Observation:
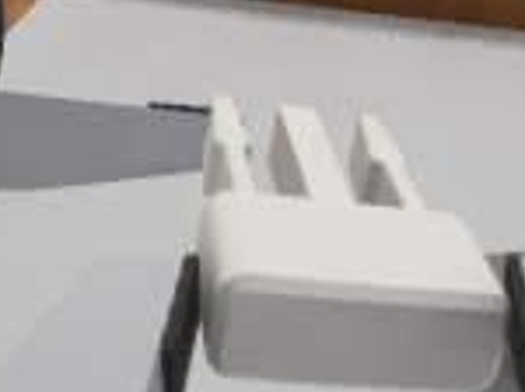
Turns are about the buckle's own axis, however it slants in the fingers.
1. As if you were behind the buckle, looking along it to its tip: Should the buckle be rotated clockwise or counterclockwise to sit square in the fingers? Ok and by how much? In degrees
12 degrees counterclockwise
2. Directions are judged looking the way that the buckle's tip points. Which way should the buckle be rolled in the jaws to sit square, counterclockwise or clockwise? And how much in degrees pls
12 degrees counterclockwise
